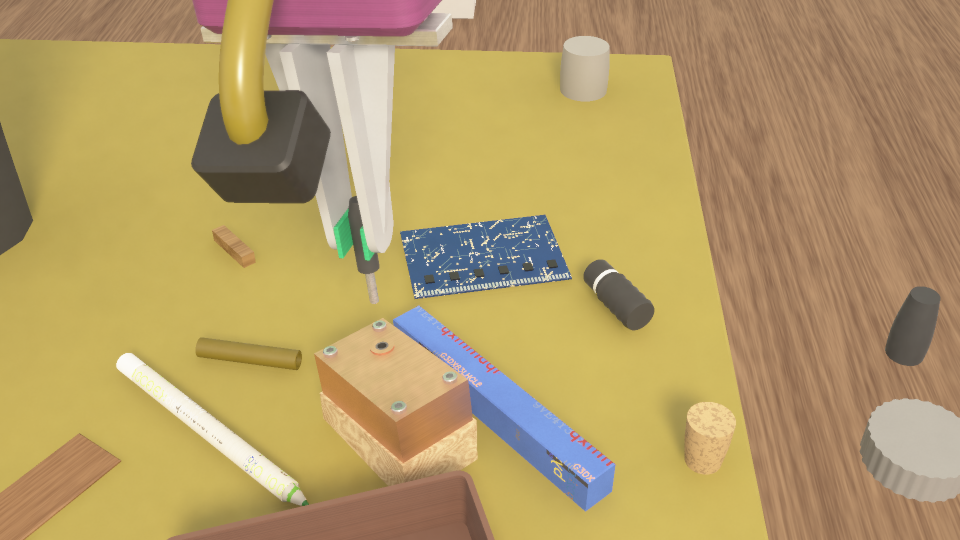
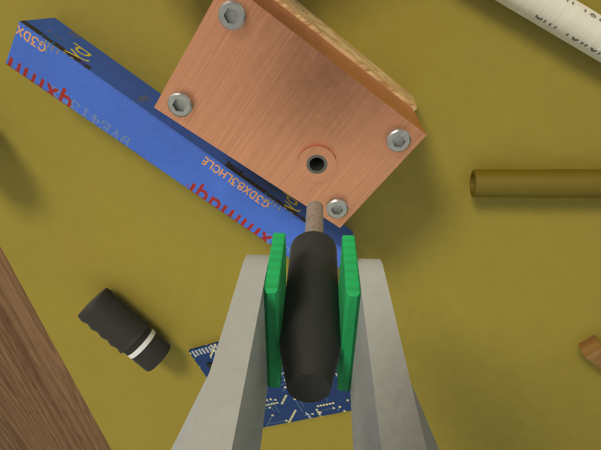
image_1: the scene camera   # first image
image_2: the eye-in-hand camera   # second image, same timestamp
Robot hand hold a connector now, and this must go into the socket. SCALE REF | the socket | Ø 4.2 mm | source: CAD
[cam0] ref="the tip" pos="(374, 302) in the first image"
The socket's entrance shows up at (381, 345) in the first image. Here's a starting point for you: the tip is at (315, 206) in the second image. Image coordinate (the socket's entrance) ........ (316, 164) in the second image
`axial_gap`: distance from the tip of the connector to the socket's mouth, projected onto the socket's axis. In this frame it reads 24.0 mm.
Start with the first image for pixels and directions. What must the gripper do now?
It's lined up and straight, so slide it straight in.

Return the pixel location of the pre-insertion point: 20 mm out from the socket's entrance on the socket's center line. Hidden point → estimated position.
(375, 309)

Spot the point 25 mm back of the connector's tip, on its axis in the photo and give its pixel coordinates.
(366, 254)

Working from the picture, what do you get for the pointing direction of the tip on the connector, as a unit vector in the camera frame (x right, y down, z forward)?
[0.08, 0.83, 0.55]

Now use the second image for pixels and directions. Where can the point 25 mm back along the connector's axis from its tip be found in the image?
(312, 271)

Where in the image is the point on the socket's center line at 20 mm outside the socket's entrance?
(315, 198)

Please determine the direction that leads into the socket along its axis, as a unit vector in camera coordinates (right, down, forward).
[0.05, -0.53, 0.85]

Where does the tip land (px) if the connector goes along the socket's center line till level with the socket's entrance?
(316, 164)

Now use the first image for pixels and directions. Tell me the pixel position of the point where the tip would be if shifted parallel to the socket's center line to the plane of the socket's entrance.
(382, 345)

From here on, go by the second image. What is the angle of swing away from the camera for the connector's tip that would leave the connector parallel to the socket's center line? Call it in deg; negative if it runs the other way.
0
